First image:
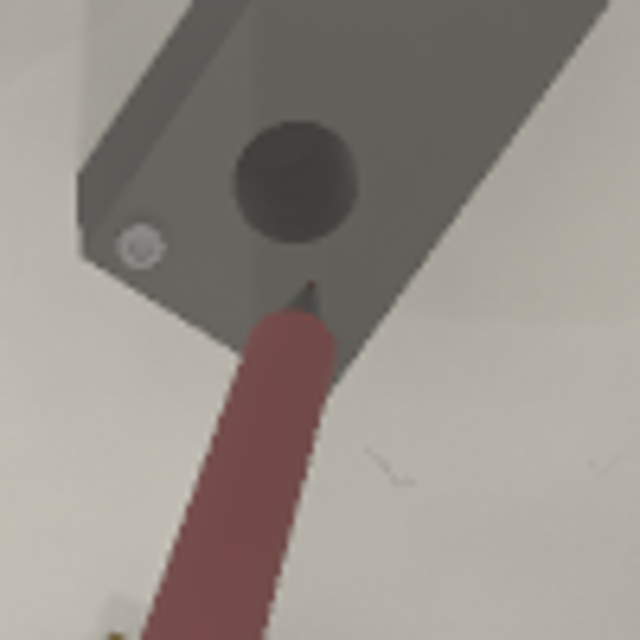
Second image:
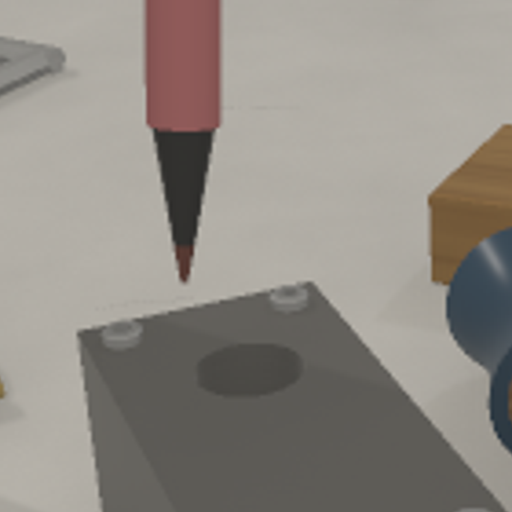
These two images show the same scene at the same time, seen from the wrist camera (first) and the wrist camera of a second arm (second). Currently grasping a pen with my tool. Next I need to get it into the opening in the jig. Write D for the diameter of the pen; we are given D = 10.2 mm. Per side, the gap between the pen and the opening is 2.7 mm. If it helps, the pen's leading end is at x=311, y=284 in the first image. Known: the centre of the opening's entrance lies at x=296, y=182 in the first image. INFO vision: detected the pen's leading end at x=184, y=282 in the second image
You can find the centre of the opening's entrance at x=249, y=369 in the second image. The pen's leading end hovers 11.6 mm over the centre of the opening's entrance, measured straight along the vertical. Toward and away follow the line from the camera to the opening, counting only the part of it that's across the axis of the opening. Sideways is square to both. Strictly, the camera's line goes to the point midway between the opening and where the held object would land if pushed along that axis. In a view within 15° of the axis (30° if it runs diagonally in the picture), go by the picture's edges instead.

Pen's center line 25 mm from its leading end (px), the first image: x=288, y=361
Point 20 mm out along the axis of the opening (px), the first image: x=313, y=225
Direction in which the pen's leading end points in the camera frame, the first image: [0.17, -0.37, 0.91]
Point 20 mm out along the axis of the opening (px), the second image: x=237, y=240
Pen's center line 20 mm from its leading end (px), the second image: x=183, y=141
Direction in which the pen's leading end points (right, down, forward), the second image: [-0.04, 0.96, 0.26]
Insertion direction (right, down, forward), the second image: [0.03, 0.89, 0.46]
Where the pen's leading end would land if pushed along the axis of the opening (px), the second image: x=192, y=355
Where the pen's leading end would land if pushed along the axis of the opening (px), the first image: x=302, y=258

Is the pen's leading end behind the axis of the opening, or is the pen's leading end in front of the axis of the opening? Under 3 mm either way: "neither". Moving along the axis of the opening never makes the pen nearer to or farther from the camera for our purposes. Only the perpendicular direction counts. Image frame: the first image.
Behind

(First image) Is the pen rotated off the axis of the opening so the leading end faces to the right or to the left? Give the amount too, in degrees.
12° right

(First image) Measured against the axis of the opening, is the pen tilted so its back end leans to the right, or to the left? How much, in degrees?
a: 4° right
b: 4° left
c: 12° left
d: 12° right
c
